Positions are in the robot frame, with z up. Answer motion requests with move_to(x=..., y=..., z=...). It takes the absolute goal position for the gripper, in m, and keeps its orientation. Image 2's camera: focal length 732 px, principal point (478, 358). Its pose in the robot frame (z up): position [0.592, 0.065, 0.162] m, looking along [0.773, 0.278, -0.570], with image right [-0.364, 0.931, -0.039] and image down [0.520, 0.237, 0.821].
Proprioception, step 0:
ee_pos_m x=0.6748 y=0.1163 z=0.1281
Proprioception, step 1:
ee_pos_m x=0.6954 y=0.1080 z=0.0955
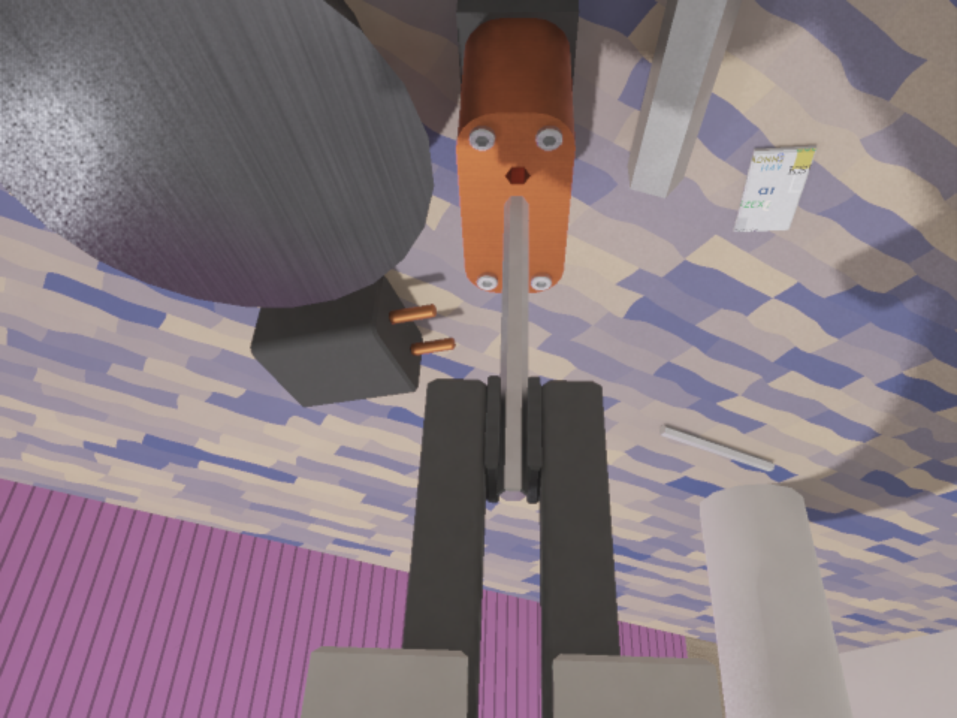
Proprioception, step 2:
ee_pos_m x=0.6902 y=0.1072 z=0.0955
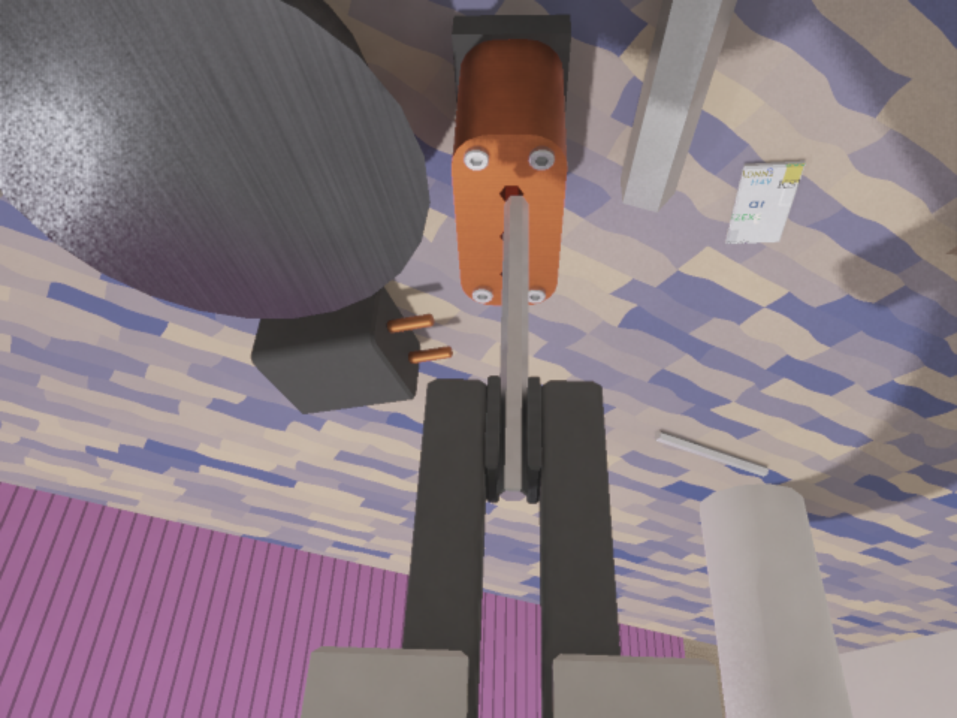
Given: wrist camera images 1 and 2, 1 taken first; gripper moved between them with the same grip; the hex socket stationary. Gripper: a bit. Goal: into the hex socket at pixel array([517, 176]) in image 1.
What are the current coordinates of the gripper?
x=0.6902 y=0.1072 z=0.0955
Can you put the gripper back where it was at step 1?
move_to(x=0.6954, y=0.1080, z=0.0955)
